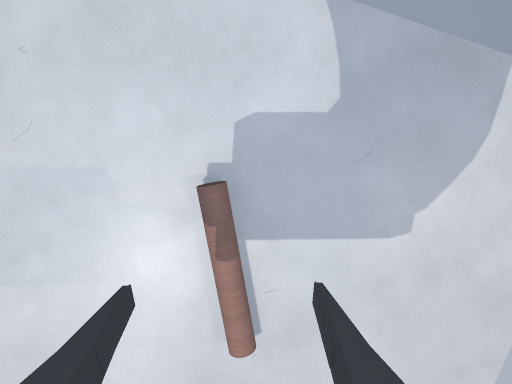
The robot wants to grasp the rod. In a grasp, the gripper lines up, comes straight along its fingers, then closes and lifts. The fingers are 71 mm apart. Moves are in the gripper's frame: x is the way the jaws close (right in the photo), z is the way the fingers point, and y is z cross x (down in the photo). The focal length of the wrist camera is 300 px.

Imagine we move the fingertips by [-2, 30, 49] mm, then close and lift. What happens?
It's held firmly, and lifts cleanly.
